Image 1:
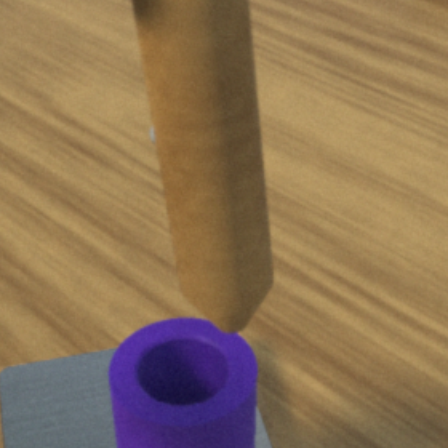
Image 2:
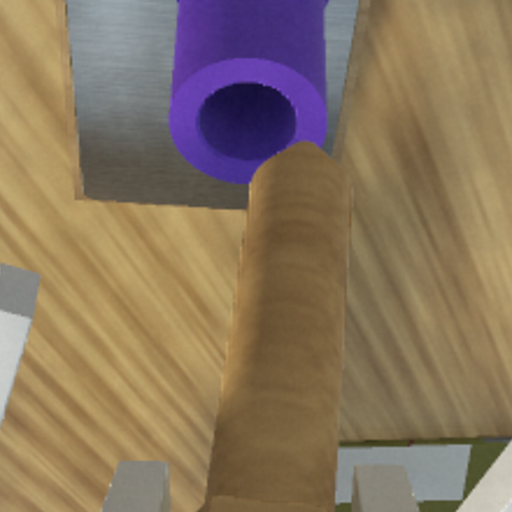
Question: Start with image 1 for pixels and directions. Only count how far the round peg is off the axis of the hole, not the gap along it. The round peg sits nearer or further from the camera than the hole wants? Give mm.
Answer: Further, 3 mm.
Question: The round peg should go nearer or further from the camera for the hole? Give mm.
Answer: Nearer, 3 mm.
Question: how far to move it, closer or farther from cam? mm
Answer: closer, 3 mm
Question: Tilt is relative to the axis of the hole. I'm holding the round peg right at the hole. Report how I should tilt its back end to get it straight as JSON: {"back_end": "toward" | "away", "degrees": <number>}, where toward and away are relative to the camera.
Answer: {"back_end": "toward", "degrees": 4}
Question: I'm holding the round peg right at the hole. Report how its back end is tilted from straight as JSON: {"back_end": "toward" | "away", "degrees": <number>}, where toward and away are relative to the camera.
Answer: {"back_end": "away", "degrees": 4}
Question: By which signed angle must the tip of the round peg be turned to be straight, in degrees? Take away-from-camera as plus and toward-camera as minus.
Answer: +4°
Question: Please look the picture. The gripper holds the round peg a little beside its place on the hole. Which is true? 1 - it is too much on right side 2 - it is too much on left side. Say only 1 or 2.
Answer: 1
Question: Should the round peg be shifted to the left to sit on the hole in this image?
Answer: Yes
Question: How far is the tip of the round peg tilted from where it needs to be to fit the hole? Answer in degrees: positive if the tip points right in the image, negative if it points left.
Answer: +6°
